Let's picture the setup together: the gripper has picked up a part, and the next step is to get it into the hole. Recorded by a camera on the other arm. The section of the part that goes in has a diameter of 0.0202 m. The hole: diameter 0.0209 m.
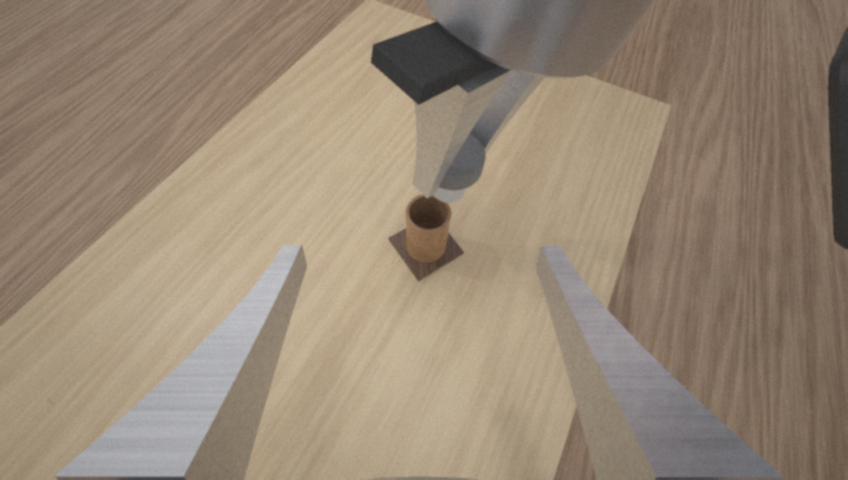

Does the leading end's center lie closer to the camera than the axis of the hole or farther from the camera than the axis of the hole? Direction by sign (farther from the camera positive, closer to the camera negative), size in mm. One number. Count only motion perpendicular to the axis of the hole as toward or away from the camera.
+6.1
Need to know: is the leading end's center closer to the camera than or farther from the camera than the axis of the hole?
farther
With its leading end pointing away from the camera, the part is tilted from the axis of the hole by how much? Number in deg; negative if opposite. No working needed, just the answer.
0
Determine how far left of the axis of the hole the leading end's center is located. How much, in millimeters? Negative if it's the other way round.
-8.9
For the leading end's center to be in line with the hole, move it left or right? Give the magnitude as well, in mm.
left, 8.9 mm
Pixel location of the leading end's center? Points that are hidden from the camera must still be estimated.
[448, 188]
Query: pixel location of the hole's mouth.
[428, 212]
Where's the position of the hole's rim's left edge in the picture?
[408, 210]
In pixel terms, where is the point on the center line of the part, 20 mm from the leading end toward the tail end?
[452, 162]
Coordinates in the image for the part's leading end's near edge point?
[447, 202]
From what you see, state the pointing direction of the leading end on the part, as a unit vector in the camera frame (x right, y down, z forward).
[-0.03, 0.48, 0.88]
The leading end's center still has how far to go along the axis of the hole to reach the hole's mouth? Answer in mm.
14.3 mm
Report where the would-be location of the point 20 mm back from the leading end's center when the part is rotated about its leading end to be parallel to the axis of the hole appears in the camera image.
[452, 162]
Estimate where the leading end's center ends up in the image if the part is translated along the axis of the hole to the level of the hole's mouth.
[446, 204]
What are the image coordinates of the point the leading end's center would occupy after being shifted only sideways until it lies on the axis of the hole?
[429, 196]
